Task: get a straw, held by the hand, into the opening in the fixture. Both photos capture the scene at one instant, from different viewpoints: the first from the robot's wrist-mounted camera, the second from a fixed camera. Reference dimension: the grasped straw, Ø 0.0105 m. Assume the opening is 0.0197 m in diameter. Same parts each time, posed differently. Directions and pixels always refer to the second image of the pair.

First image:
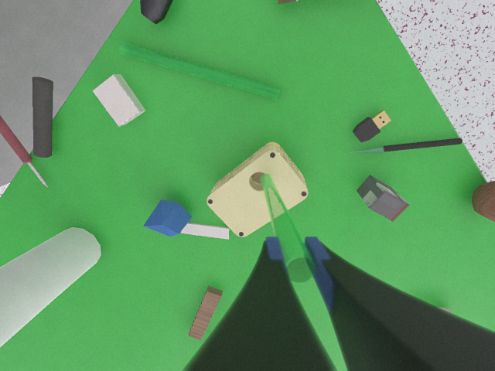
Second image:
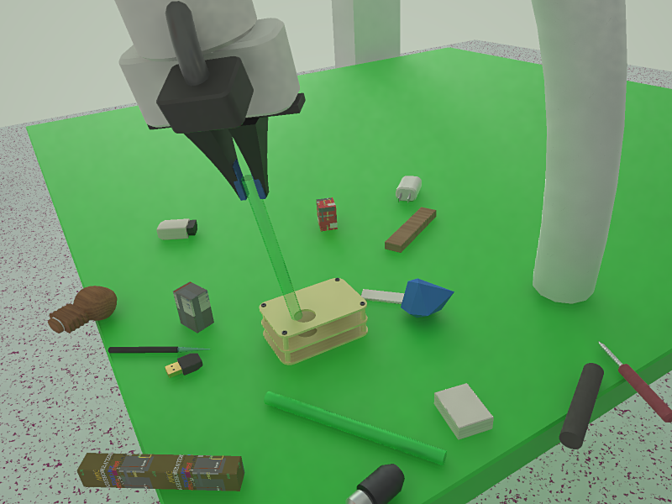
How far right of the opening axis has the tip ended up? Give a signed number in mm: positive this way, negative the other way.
-7.0
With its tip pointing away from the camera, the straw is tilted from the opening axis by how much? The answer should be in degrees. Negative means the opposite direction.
8.3
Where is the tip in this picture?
(296, 316)
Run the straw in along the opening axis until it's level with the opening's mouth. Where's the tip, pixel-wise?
(297, 317)

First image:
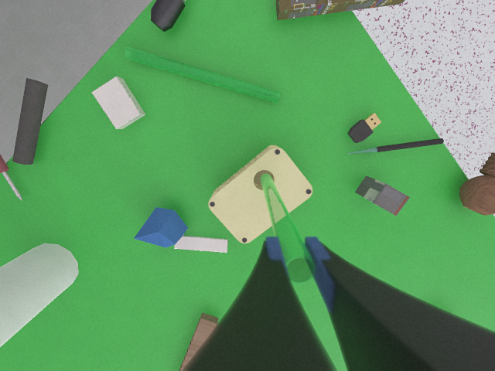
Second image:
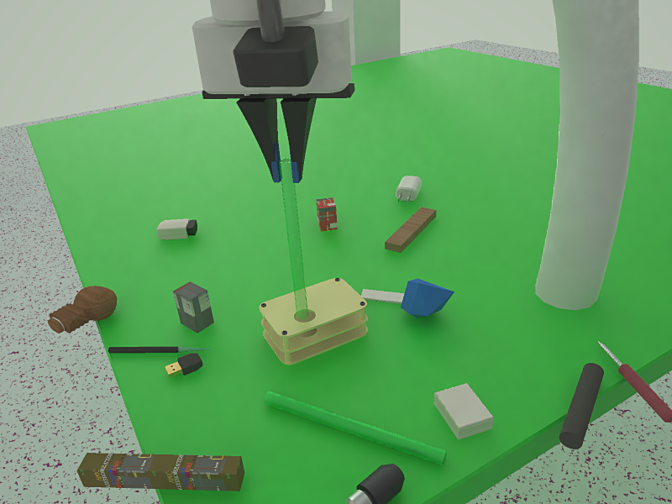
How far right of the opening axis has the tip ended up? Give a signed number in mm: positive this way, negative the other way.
-2.0
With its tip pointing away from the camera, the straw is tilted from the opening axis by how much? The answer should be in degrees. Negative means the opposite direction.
-0.1
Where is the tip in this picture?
(302, 316)
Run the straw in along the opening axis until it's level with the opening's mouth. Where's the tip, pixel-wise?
(302, 316)

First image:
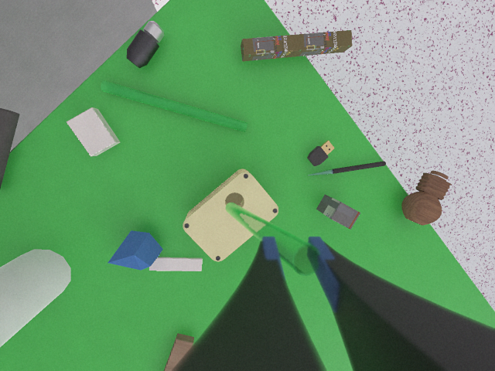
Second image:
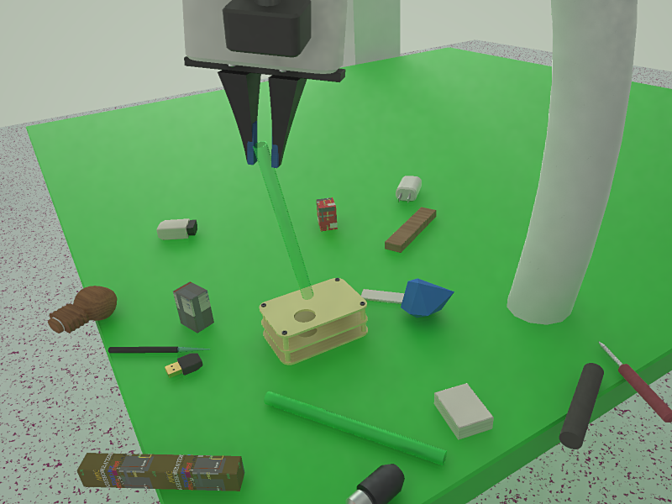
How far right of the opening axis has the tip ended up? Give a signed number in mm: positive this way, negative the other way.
4.6
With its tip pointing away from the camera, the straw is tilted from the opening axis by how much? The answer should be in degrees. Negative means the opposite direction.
5.5
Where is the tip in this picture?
(308, 295)
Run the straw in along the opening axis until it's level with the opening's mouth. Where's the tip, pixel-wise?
(310, 315)

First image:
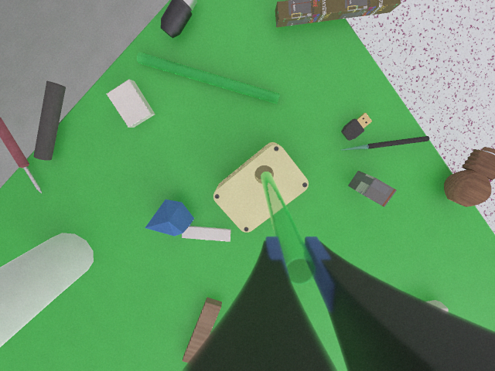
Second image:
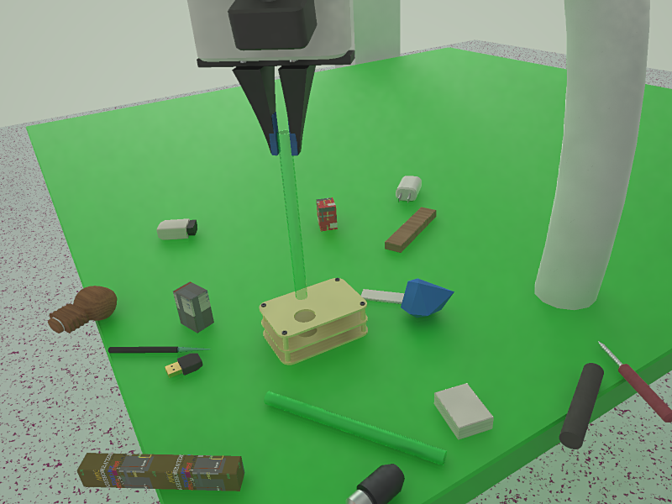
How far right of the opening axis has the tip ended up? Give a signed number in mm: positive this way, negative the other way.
-1.1
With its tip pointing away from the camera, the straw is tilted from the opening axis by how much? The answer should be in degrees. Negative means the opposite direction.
0.0
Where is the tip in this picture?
(301, 296)
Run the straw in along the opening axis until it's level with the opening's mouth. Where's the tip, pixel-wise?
(303, 317)
